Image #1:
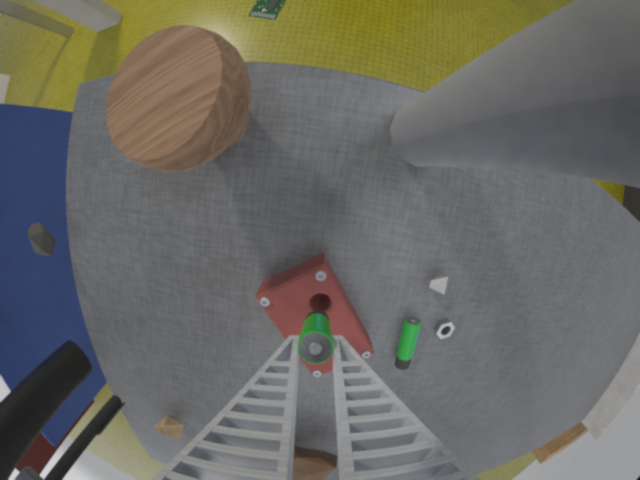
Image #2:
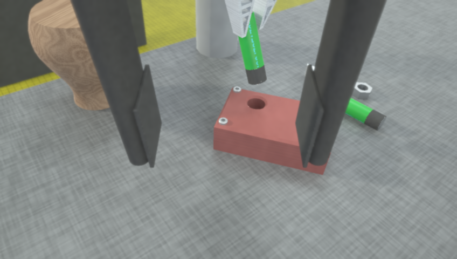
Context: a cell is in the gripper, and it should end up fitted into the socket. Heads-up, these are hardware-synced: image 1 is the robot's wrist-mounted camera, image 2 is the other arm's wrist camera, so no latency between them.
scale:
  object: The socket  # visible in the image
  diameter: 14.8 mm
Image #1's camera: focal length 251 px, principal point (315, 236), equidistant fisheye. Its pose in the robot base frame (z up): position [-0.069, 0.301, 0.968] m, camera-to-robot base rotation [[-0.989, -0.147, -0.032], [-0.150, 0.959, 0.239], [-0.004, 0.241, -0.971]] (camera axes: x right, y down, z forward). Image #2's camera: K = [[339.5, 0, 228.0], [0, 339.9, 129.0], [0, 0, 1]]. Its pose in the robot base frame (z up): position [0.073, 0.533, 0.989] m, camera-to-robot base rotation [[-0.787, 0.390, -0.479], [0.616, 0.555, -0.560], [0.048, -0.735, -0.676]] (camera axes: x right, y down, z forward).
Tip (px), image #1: (317, 321)
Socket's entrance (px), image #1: (320, 304)
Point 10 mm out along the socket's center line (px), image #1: (320, 311)
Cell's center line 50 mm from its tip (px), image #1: (315, 347)
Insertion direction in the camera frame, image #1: [0.00, -0.24, 0.97]
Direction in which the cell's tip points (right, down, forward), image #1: [0.02, 0.13, 0.99]
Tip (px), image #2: (257, 81)
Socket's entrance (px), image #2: (256, 102)
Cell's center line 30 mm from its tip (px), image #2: (249, 42)
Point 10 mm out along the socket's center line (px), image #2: (257, 92)
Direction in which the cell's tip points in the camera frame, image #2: [0.23, 0.85, 0.47]
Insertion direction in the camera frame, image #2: [-0.05, 0.74, 0.68]
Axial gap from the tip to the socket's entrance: 21 mm
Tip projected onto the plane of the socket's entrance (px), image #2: (254, 103)
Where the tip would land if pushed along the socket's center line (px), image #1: (317, 304)
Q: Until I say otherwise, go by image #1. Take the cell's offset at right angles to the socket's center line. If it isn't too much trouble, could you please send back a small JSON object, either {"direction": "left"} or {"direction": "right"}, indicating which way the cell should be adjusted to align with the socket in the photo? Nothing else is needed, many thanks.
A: {"direction": "right"}
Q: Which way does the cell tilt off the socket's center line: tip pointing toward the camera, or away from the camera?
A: Away
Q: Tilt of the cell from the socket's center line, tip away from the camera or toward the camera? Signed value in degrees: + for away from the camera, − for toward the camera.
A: 21
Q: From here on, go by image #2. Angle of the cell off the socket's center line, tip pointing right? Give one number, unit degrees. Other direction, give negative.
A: 18
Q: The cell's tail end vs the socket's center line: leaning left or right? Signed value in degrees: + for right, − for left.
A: -18
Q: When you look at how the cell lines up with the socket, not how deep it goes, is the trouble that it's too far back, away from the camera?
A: No
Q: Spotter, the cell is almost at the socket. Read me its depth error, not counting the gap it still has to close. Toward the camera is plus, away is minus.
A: +2 mm
